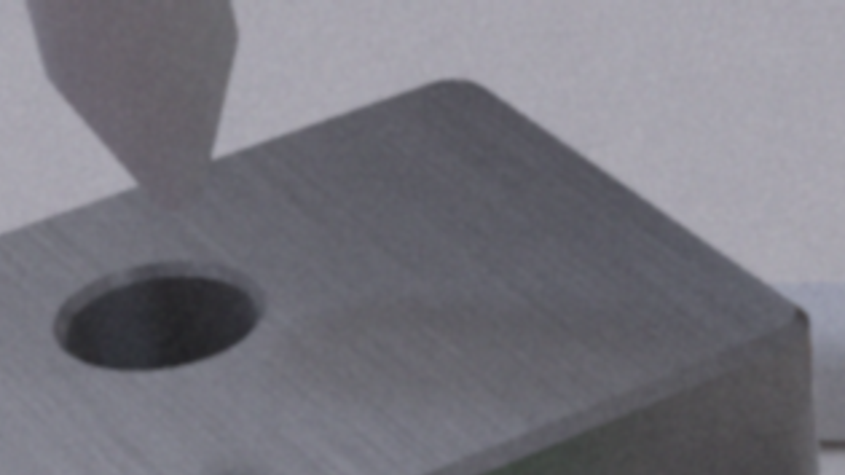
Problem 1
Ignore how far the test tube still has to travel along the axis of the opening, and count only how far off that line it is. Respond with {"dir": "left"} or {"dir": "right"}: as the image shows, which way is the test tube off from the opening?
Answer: {"dir": "right"}
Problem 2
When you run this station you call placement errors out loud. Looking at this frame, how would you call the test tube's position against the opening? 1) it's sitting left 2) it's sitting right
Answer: 2
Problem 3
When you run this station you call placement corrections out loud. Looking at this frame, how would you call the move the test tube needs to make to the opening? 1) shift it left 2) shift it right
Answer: 1
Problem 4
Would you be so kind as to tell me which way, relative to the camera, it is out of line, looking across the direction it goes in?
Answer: Toward the camera
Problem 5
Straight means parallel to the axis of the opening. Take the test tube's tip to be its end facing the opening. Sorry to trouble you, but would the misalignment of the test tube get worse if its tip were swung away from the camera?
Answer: Yes
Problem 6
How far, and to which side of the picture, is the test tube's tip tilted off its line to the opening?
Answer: 3° to the right
